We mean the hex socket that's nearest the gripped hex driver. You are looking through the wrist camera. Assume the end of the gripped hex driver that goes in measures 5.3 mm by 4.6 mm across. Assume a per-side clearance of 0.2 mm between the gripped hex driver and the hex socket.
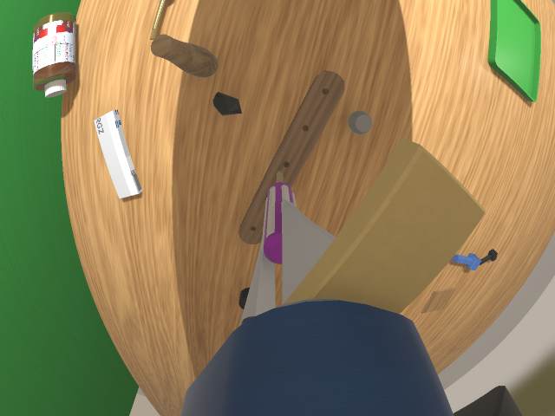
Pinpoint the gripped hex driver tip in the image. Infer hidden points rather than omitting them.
x=279, y=173

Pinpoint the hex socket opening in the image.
x=286, y=164

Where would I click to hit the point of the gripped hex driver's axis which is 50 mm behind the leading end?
x=280, y=195

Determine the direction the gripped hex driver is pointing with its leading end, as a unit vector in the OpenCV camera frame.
[0.00, -0.43, 0.90]

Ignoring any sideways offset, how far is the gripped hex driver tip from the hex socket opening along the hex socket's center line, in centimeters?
Unclear from this far: roughly 0.00 to 1.60 cm. A closer look would settle it.

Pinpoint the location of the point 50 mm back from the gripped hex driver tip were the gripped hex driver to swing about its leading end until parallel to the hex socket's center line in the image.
x=280, y=195

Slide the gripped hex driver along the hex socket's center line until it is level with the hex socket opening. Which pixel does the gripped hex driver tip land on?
x=279, y=171

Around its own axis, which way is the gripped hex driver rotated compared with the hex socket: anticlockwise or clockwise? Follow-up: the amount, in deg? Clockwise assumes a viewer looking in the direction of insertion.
Hard to tell from this view: somewhere between 12 deg clockwise and 28 deg anticlockwise. A closer look or another angle would help.

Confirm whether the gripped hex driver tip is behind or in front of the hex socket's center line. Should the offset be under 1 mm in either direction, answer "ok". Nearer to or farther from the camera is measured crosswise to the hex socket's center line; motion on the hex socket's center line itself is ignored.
behind

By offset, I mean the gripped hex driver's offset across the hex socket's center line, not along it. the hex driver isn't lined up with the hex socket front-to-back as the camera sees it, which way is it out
back, away from the camera

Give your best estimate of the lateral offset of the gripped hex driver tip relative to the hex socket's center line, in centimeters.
0.87 cm

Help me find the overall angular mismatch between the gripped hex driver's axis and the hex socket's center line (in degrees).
0 deg
